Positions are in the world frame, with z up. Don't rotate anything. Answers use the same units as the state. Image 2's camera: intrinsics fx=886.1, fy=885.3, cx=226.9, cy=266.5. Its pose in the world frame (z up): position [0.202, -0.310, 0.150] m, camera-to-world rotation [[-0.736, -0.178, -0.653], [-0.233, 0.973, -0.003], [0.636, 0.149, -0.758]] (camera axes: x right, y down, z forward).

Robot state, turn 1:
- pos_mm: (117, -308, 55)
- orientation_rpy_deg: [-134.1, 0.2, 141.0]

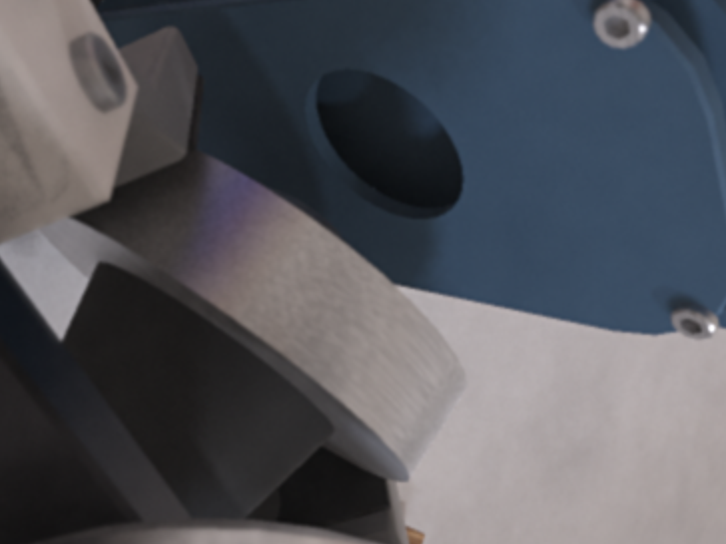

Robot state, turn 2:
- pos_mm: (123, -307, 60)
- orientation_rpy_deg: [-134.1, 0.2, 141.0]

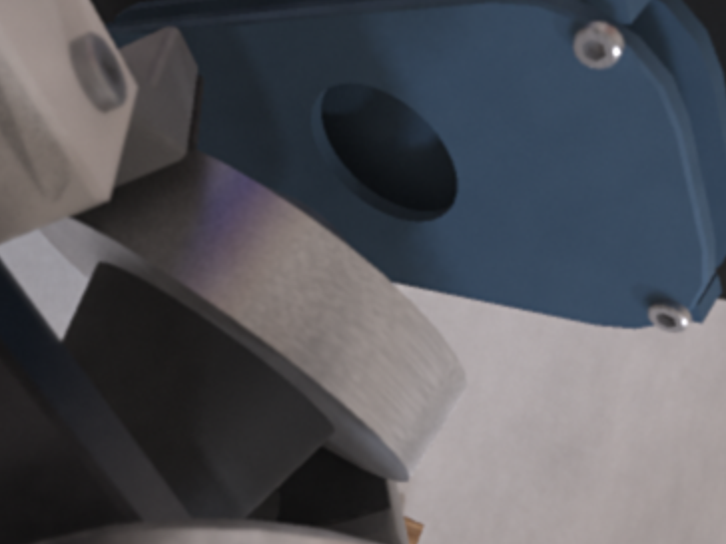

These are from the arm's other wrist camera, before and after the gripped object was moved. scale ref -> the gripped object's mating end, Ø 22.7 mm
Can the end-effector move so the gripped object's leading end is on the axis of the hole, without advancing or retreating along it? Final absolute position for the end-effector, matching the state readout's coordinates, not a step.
(125, -308, 66)
